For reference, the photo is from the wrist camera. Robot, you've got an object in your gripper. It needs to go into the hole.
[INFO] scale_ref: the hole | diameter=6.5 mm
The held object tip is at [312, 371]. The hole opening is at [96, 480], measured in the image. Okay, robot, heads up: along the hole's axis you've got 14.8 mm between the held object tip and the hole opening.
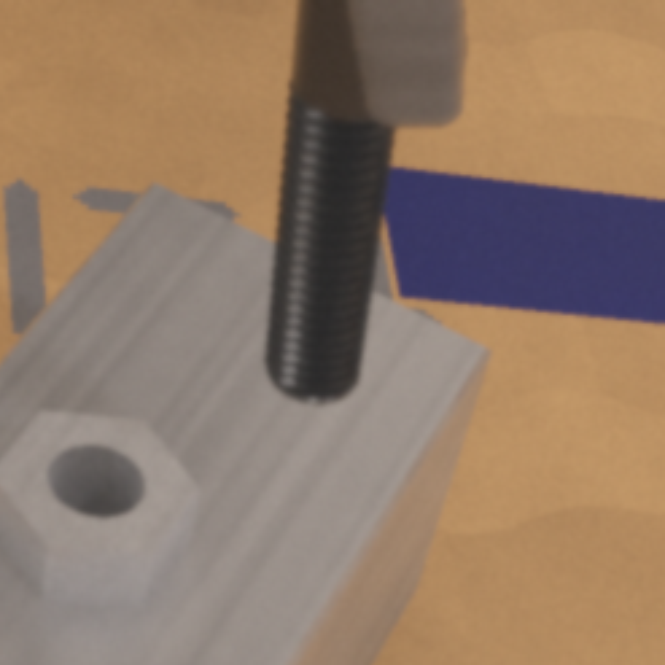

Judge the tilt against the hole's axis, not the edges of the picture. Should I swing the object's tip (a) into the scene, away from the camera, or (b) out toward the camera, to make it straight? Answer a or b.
b
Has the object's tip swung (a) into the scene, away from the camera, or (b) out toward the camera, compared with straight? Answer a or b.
a
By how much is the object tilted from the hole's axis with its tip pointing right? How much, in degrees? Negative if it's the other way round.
4
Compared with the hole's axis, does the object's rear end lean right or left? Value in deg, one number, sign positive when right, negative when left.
-4
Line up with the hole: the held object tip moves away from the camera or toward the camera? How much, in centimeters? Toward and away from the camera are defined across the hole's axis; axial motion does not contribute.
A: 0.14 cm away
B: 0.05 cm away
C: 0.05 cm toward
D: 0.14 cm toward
A
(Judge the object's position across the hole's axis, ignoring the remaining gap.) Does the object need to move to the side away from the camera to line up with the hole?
Yes
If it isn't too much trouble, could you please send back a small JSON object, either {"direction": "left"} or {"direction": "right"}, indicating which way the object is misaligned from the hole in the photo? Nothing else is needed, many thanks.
{"direction": "right"}
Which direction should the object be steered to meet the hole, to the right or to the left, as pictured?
It should be steered to the left.
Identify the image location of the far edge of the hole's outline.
[103, 446]
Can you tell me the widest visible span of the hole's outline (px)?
100 px
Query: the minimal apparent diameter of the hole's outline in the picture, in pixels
71 px
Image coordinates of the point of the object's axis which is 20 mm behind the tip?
[344, 94]
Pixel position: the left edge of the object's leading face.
[265, 362]
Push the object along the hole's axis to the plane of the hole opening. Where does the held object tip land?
[275, 535]
